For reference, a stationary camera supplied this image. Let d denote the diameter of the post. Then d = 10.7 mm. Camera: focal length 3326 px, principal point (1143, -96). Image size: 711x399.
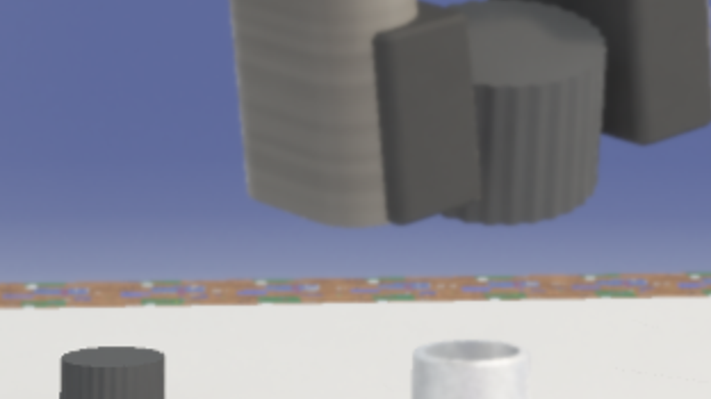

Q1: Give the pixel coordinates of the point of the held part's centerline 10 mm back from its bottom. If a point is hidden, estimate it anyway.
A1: (503, 80)

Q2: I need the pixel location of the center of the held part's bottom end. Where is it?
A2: (498, 178)

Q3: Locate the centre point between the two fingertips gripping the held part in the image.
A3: (489, 149)

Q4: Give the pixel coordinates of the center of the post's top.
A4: (471, 351)

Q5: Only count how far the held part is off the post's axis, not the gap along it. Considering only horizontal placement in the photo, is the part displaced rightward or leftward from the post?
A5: It's displaced rightward.

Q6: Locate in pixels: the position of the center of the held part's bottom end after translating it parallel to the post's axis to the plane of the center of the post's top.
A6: (493, 353)

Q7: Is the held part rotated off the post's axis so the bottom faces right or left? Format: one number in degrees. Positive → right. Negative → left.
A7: -1

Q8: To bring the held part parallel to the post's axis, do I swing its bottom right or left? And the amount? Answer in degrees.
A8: right, 1°

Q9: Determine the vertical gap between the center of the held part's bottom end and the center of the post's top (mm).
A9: 16 mm

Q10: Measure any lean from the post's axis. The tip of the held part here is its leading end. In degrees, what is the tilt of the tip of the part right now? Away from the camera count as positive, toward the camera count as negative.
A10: +20°

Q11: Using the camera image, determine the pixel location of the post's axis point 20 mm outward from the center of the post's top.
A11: (477, 135)

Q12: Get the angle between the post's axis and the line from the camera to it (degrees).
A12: 78°

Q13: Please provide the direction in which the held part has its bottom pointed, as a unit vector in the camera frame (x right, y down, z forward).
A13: [-0.12, 0.91, 0.39]
